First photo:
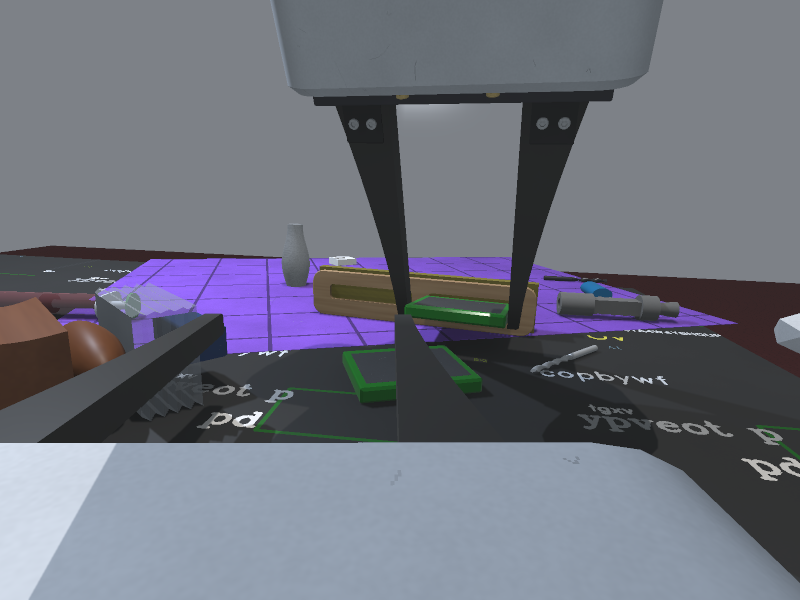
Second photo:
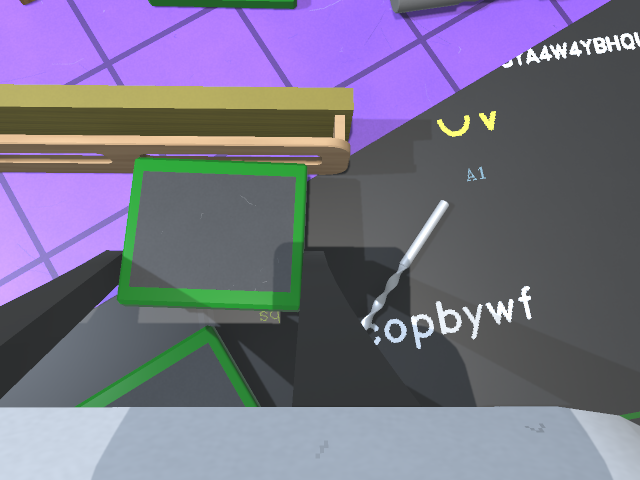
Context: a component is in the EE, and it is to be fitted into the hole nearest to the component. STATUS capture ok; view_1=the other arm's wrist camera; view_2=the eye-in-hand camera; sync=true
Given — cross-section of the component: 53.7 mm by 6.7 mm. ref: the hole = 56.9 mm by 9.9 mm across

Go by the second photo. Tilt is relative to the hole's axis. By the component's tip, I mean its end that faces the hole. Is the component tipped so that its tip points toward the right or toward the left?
Its tip points toward the right.
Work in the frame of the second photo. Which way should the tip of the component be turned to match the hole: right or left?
Left
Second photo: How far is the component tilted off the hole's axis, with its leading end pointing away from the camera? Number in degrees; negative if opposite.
4.7
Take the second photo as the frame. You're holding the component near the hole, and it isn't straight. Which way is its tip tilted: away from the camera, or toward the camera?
away
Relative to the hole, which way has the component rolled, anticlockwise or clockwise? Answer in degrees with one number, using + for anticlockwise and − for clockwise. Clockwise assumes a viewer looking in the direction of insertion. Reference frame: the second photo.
0.0
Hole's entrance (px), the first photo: [473, 305]
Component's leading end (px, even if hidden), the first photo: [467, 304]
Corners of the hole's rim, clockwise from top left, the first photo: [428, 293], [521, 301], [519, 317], [427, 308]
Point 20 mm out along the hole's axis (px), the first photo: [468, 312]
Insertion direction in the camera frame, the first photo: [0.28, -0.21, 0.94]
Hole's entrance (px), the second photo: [232, 159]
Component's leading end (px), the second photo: [222, 163]
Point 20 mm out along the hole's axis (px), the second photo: [230, 221]
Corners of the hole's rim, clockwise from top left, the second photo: [137, 154], [322, 155], [321, 165], [146, 163]
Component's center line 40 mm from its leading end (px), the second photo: [212, 287]
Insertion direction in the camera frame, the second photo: [0.00, -0.98, 0.18]
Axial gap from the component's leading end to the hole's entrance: 1.2 mm
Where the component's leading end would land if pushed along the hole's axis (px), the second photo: [223, 159]
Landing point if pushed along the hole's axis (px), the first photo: [468, 304]
